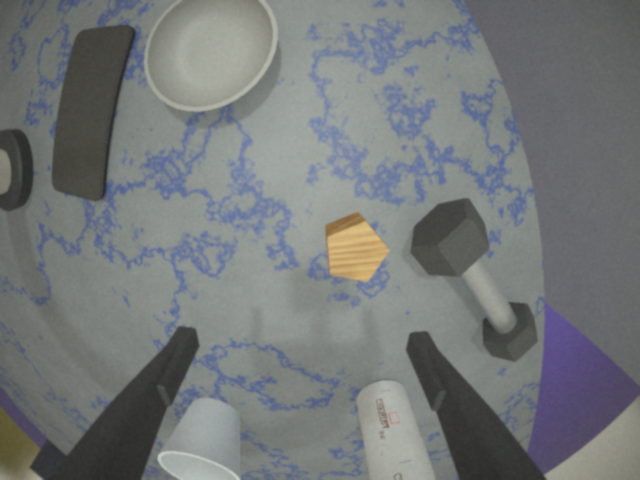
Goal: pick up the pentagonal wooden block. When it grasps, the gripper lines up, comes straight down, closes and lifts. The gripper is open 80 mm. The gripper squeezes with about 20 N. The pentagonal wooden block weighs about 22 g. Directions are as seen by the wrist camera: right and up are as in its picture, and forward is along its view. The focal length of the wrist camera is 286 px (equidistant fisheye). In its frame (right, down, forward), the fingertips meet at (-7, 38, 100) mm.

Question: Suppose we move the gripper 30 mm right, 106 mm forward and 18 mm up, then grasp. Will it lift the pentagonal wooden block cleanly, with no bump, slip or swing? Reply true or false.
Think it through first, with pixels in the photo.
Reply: Open fingertips: (297, 267) and (404, 268)
Their height above the table: 16 mm
Way in: clear.
The fingers overlap it by 14 mm from their tips.
Width at the pads: 30 mm
Once gripped, the pads press on it about 20° from head-on.
Weight: about 22 g
Center of mass: (353, 246), 17 mm horizontally from the middle of where it's gripped
The pads can hold that.
Answer: true

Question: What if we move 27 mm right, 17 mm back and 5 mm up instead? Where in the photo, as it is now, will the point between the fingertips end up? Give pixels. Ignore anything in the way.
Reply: (386, 345)
